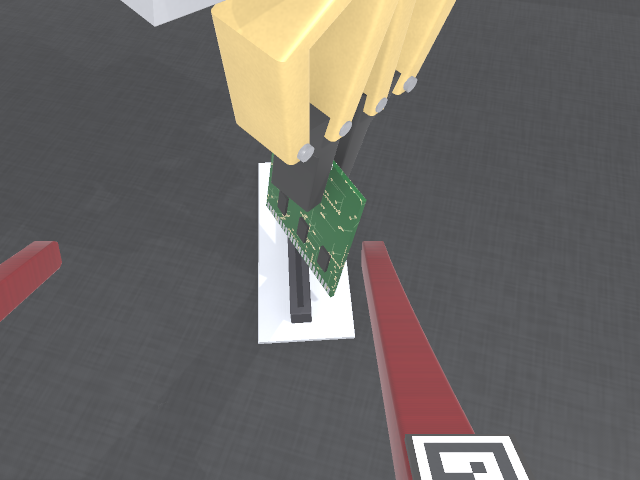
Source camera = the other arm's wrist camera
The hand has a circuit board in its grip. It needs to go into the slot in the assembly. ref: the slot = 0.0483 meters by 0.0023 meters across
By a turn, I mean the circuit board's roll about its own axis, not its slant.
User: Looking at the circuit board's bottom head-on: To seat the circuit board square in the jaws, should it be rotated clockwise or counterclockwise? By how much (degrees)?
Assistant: Clockwise, 16.1°
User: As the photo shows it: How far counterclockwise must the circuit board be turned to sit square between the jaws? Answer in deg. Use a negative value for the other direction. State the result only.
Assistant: 16.1
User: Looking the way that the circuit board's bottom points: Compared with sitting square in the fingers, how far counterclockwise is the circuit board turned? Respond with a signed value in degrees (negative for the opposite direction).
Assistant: -16.1
